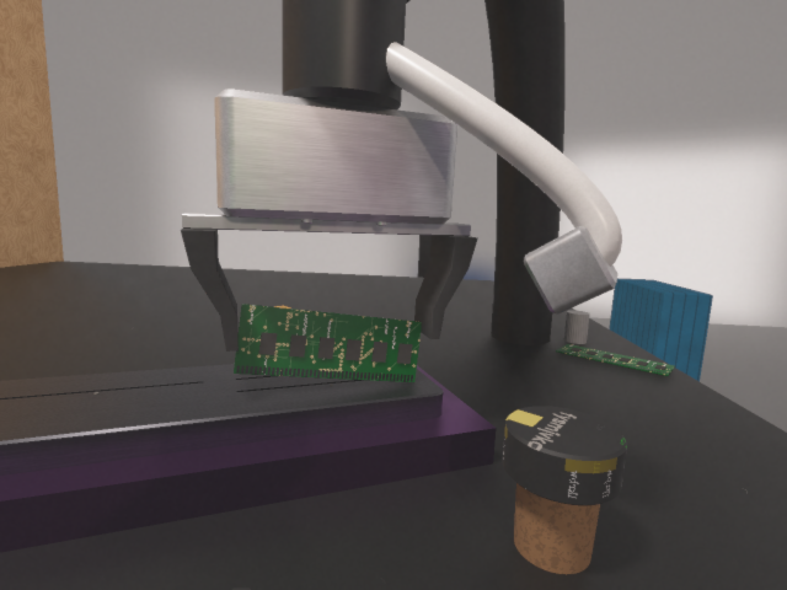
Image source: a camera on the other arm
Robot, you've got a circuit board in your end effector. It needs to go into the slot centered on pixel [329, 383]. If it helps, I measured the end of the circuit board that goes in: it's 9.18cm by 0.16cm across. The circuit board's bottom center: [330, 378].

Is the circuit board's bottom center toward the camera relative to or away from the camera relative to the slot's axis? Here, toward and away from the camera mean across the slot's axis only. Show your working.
Bottom at [330, 378], slot at [329, 383]
Gap along the axis ≈ 6.3 mm
Pushed straight in, it lands at [330, 390]
Its miss has a component of 7.1 px toward the camera
Scale that way ≈ 0.72 px/mm
Offset = 7.1 / 0.72 = 9.9 mm
Answer: Toward
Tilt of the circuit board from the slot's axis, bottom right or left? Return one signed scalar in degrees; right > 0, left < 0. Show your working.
Bottom at [330, 378]
30 mm back along its center line: [337, 318]
If it were straight, that would be at [331, 319]
The difference has a component of 6.4 px right
At about 2.04 px/mm, that's 6.4 / 2.04 = 3.1 mm
Its tail end leans asin(3.1 / 30) = 6° that way, so its bottom points left
Answer: -6
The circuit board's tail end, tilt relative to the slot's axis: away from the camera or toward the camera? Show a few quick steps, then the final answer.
If it were straight, the circuit board would be seen about 70° from end-on
It's seen about 79° from end-on
Its tail end leans 79 - 70 = 9° away from the camera, so its bottom points toward the camera
Answer: Away
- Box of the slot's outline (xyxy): [240, 375, 408, 392]
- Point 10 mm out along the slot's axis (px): [329, 364]
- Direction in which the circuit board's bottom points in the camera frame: [-0.12, 0.99, 0.00]
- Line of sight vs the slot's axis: 69°
